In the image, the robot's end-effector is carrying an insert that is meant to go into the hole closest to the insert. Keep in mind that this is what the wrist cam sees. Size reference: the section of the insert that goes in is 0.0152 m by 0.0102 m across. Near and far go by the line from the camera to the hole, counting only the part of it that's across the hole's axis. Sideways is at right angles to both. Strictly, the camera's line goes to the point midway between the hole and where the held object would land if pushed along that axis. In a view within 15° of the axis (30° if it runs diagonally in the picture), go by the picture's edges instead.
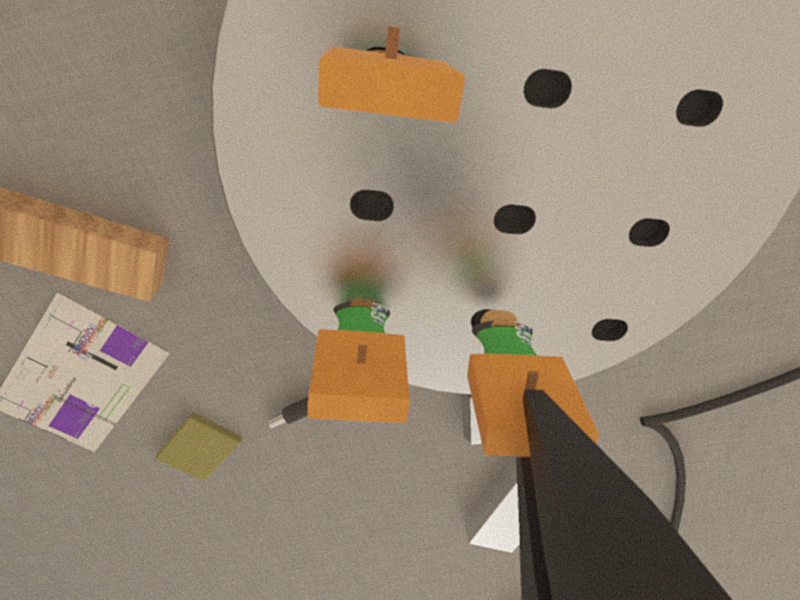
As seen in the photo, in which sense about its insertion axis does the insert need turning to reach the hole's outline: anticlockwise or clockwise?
clockwise
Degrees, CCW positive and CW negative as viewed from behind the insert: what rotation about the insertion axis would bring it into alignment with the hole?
-4°
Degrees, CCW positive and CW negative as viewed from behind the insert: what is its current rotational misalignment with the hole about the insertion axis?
4°
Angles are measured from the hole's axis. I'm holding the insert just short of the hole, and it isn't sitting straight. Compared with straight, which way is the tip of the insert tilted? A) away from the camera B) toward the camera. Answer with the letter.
A
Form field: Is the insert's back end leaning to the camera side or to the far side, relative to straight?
The back end leans 2° to the camera side.
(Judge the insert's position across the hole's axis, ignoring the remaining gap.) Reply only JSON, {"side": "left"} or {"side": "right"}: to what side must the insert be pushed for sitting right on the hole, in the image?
{"side": "left"}
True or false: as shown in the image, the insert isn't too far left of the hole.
True
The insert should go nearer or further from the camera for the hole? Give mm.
Further, 6.6 mm.
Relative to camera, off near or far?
Near
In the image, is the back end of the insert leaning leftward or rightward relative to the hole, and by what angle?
Leftward, 2°
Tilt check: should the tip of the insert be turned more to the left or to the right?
left
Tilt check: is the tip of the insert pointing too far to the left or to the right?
right
